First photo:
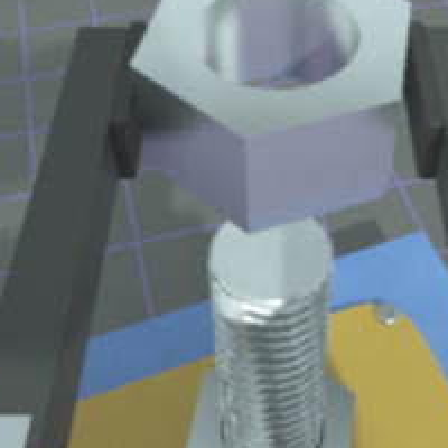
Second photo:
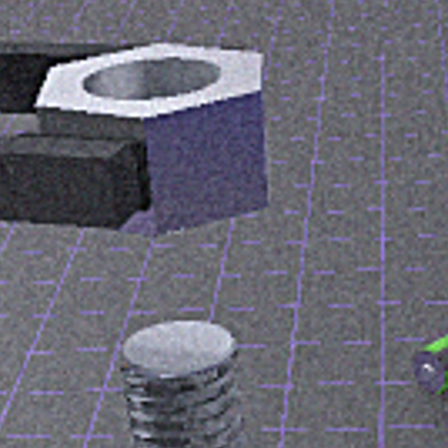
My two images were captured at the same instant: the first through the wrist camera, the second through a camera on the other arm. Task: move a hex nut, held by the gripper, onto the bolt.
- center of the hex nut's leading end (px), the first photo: (276, 128)
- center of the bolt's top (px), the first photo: (271, 249)
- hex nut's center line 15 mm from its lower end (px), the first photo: (276, 44)
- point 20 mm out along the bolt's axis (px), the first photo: (270, 163)
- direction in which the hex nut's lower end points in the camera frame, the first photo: [0.00, 0.77, 0.64]
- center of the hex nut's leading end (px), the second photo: (164, 192)
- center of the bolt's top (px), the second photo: (177, 344)
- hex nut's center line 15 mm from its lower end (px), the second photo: (153, 92)
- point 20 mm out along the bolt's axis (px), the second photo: (164, 226)
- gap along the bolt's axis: 25.9 mm
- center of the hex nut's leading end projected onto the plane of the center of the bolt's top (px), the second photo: (181, 347)
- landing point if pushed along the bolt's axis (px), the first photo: (276, 243)
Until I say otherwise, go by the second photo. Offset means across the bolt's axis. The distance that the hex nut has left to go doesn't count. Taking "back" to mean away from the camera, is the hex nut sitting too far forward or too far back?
too far forward
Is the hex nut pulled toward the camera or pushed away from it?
pulled
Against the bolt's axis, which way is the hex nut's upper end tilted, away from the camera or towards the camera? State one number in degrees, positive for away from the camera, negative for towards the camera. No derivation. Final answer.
0
